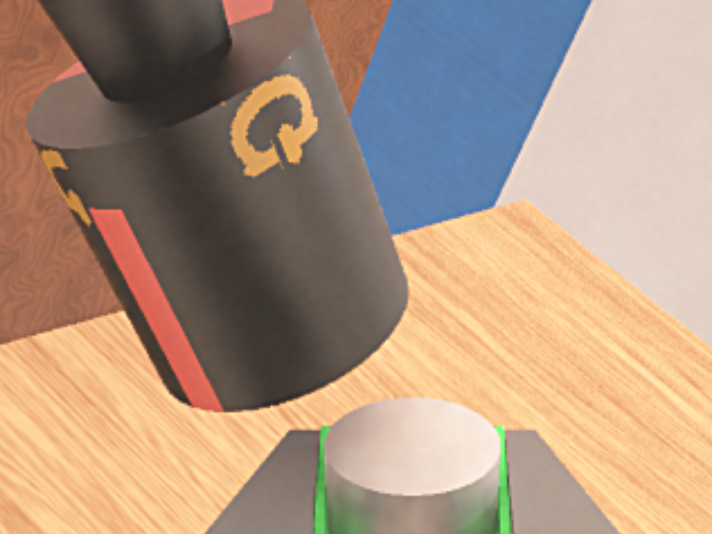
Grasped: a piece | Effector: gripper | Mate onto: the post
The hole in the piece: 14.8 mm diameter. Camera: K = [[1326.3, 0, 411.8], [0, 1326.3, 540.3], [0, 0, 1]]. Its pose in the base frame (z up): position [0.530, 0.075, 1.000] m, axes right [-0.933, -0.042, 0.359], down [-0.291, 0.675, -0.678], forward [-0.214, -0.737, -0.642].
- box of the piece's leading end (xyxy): [162, 252, 409, 414]

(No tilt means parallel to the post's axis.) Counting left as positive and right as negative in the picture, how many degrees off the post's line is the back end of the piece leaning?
18°

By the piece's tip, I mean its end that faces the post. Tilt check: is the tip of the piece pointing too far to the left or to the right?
right

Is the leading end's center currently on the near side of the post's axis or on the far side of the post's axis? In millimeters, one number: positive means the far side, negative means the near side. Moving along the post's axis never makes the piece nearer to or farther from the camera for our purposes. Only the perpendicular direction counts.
12.7

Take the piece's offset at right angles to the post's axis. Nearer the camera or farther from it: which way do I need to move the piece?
Nearer the camera.
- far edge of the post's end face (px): (407, 397)
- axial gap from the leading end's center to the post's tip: 3.4 mm

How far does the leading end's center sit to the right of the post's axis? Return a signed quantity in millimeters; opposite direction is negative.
-9.9

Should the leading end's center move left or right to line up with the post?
right
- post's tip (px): (412, 443)
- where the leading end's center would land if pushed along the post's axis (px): (286, 364)

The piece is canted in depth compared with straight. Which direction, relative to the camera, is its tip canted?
Away from the camera

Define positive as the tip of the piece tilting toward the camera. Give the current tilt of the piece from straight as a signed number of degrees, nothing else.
-4

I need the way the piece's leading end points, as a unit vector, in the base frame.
[-0.62, -0.01, -0.78]

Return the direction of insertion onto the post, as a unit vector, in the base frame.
[-0.36, 0.08, -0.93]

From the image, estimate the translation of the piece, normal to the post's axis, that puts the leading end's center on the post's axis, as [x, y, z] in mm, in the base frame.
[-10.0, 11.6, 4.9]
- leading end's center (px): (284, 328)
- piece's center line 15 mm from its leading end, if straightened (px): (272, 154)
